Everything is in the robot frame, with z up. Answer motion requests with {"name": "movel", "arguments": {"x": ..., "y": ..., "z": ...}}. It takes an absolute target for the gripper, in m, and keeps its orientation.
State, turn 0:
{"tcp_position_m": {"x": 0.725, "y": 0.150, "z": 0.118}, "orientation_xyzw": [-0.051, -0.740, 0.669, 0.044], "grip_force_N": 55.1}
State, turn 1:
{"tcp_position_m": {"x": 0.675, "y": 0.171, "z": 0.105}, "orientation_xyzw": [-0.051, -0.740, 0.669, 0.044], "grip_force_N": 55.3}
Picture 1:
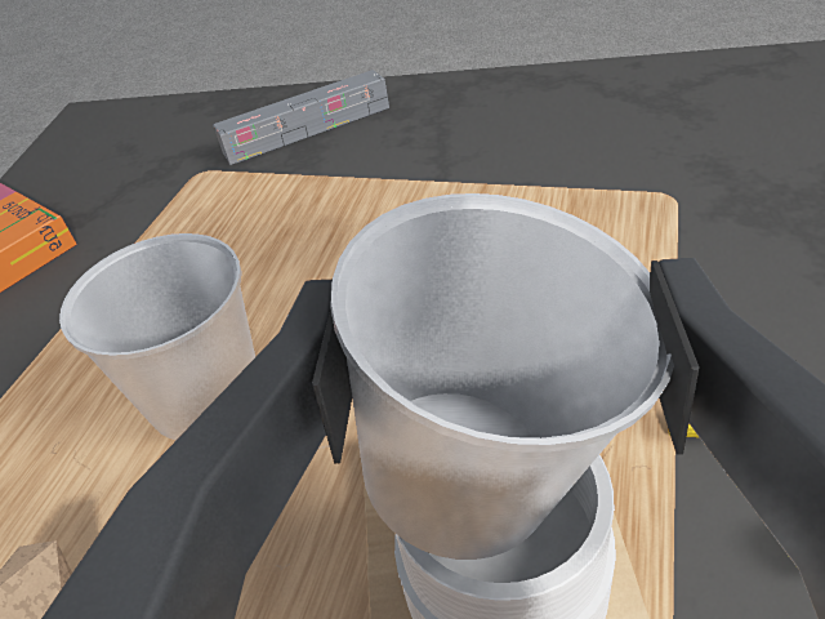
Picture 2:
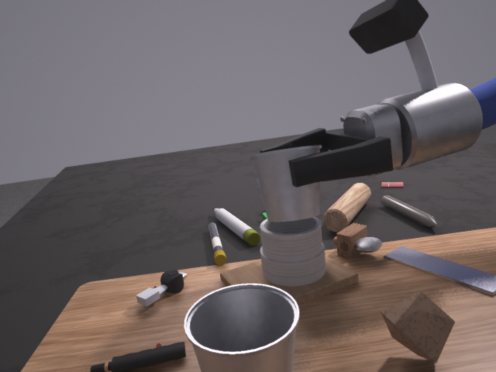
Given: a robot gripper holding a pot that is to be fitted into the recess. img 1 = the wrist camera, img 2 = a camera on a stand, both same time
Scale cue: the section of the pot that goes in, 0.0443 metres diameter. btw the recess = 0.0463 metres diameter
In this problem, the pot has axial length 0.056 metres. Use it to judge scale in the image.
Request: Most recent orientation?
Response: [-0.051, -0.740, 0.669, 0.044]

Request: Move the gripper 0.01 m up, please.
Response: {"name": "movel", "arguments": {"x": 0.675, "y": 0.171, "z": 0.115}}
